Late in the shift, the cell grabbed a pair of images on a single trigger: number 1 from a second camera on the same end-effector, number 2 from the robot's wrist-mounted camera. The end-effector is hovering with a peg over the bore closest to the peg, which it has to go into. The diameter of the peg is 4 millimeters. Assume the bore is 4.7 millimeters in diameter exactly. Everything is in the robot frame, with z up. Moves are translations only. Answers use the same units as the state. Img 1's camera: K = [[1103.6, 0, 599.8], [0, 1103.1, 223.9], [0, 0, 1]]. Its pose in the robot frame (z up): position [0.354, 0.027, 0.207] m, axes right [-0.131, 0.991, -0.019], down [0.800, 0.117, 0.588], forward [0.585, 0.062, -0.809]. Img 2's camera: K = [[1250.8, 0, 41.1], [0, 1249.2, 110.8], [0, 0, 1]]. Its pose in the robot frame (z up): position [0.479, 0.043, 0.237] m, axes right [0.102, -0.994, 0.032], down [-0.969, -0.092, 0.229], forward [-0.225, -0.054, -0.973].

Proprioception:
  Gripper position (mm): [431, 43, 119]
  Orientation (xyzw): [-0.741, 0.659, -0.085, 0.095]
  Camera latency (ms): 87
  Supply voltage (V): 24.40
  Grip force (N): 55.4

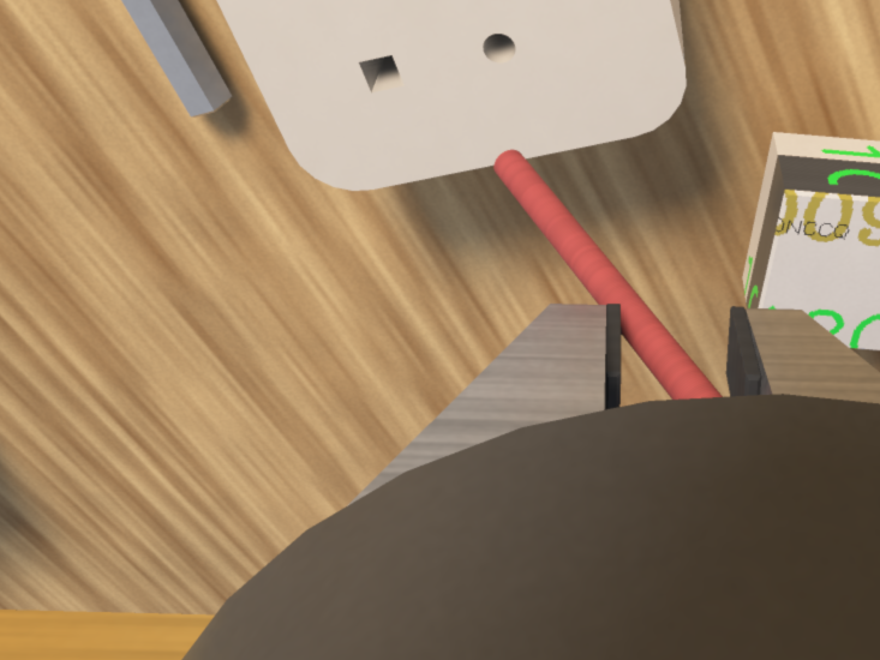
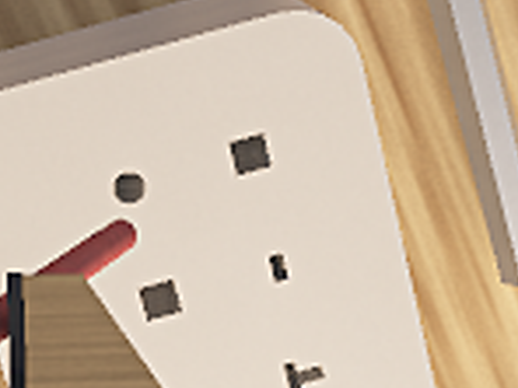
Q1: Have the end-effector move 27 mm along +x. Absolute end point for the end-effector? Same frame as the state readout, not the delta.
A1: [458, 43, 119]
